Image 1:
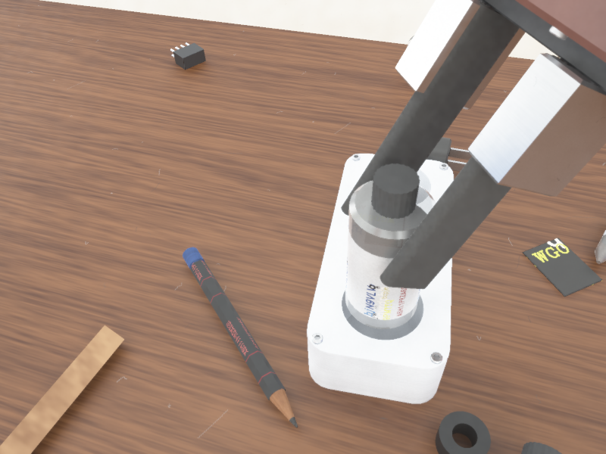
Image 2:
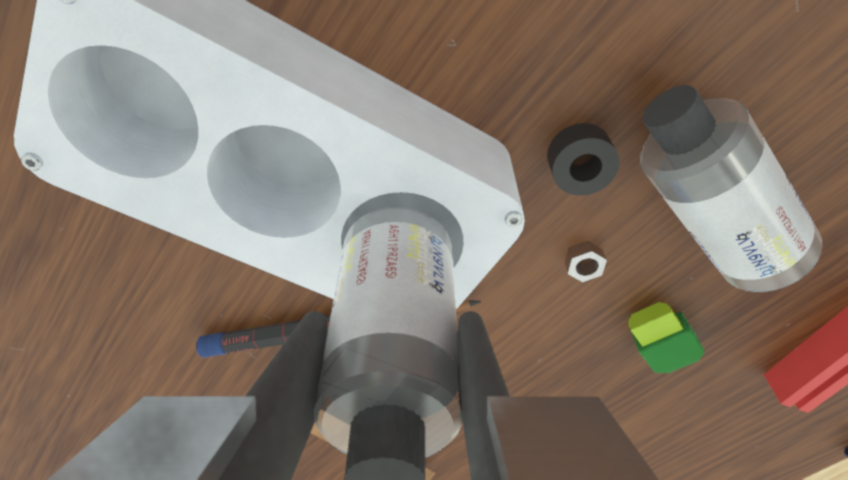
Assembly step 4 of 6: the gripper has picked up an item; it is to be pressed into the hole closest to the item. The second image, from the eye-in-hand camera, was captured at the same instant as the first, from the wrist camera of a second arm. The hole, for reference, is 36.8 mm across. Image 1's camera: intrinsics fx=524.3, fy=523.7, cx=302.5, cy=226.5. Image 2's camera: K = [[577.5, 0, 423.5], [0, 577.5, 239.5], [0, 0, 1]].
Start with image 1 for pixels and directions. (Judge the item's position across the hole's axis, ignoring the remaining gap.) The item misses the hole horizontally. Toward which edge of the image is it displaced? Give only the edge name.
left
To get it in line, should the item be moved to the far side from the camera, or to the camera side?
To the camera side, 0.9 mm.
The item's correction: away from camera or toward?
Toward the camera.
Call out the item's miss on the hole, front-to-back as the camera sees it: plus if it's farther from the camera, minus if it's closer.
+0.9 mm
